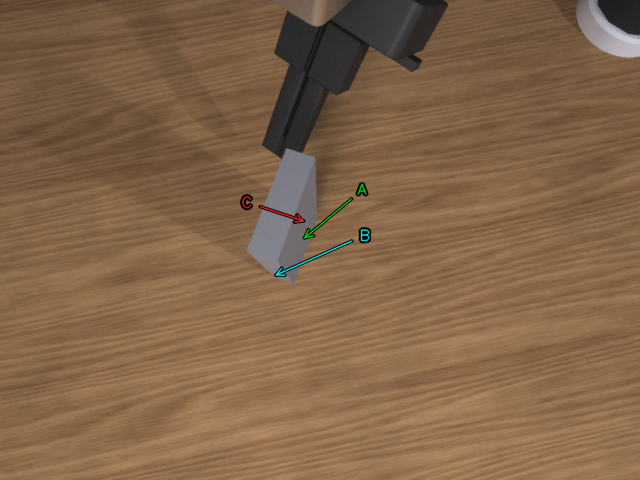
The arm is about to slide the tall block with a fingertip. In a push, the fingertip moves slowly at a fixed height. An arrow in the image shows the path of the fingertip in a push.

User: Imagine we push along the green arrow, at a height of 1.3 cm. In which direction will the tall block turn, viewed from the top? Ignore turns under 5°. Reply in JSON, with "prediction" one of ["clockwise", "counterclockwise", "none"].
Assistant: {"prediction": "counterclockwise"}

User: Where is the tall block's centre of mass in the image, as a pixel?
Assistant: (290, 230)
